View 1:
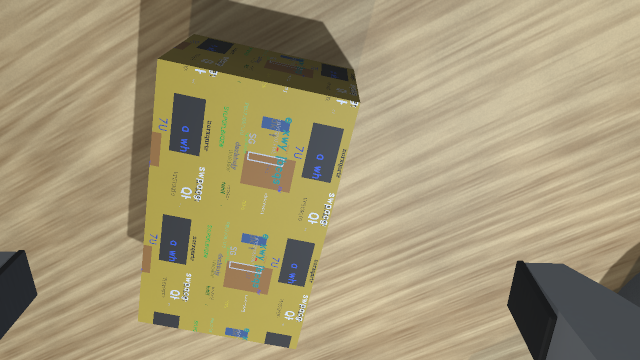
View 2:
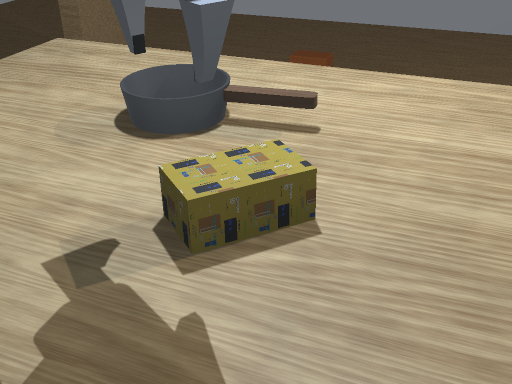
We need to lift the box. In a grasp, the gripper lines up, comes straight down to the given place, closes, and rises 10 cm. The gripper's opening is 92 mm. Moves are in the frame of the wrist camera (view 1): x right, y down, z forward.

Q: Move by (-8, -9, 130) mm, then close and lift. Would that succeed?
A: No

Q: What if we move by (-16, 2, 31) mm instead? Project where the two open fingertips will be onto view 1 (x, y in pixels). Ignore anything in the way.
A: (38, 258) and (399, 266)

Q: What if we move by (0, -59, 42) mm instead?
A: (120, 31) and (452, 37)

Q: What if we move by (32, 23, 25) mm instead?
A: (224, 350) and (605, 358)

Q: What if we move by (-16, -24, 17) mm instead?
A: (5, 152) and (411, 160)

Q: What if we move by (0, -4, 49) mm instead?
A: (130, 228) and (445, 234)
